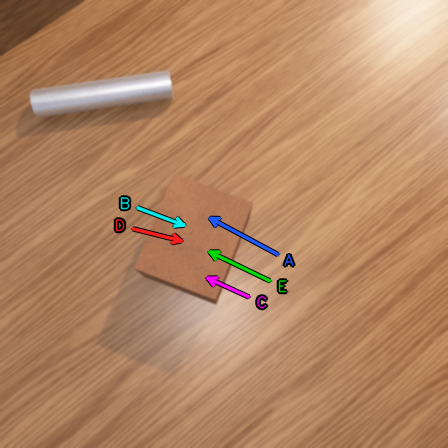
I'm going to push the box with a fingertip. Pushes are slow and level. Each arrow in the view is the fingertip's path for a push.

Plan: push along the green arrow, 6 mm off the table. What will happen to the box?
It slides along with almost no turn.
